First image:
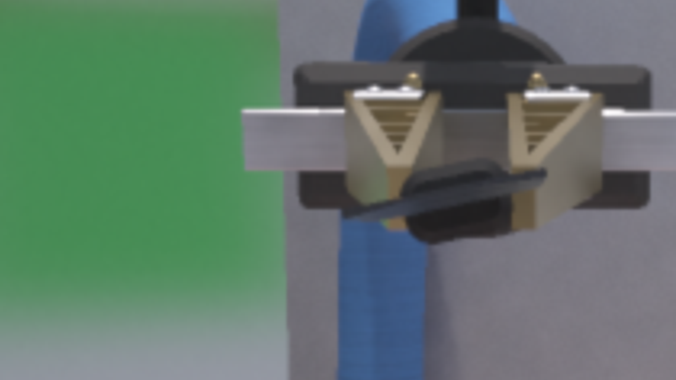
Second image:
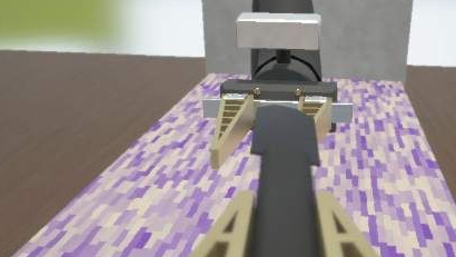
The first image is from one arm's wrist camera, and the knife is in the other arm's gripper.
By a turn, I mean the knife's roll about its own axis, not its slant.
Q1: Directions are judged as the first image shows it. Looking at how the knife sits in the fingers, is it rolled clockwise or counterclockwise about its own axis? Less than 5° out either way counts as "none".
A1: Counterclockwise
